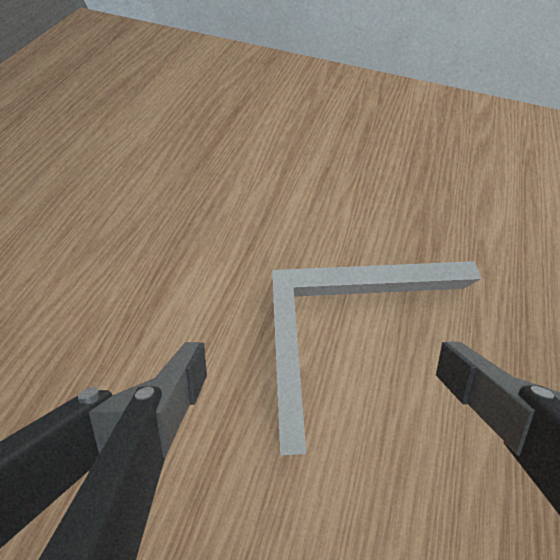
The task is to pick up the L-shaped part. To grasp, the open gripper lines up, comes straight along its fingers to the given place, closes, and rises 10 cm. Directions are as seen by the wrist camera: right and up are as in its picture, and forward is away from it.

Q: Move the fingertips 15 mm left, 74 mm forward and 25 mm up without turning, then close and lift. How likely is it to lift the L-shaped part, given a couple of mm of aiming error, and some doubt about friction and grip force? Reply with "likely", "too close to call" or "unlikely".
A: likely
